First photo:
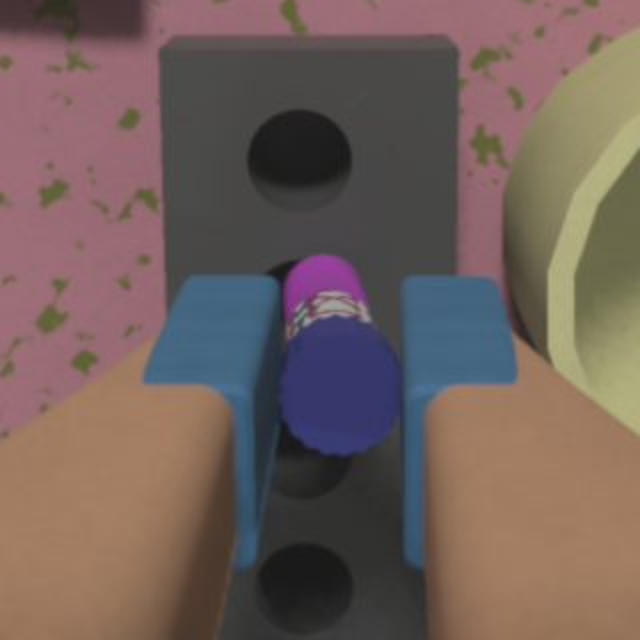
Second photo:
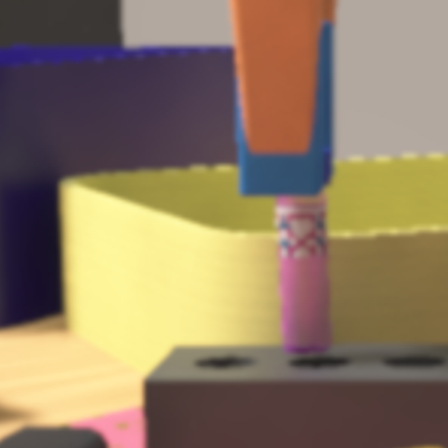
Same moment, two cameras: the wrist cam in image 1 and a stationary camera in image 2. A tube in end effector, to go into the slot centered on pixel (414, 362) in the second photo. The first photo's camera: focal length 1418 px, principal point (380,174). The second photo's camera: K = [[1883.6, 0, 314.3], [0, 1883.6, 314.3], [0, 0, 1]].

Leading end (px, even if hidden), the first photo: (322,291)
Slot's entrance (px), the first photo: (302,451)
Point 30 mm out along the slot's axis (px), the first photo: (298,577)
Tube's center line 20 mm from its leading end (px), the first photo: (332,344)
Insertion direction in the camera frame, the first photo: [-0.04, -0.19, 0.98]
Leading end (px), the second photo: (307,350)
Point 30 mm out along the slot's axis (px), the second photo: (412,188)
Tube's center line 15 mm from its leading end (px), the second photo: (304,264)
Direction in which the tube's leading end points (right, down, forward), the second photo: [0.04, 0.99, 0.12]
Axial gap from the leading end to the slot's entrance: 1.6 mm
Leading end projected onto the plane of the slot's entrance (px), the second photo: (307,359)
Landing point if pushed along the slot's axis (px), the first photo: (322,287)
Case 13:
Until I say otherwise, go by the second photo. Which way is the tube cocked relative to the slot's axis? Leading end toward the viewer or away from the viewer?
Toward
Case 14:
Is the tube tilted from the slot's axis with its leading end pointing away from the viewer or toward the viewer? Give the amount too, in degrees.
3° toward
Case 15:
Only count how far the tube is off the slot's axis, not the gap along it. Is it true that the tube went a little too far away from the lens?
Yes
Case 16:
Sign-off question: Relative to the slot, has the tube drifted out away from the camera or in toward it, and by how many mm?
Out away from the camera, 4.0 mm
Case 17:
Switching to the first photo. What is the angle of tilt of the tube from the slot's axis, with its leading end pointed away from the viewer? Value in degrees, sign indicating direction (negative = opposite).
1
